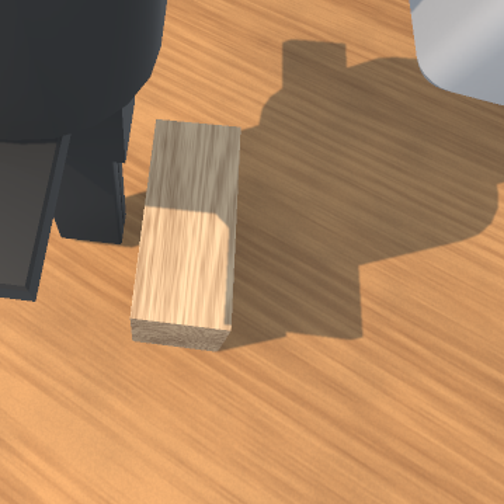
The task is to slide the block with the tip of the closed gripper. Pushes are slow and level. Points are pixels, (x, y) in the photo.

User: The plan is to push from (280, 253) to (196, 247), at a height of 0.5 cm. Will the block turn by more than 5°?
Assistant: No.
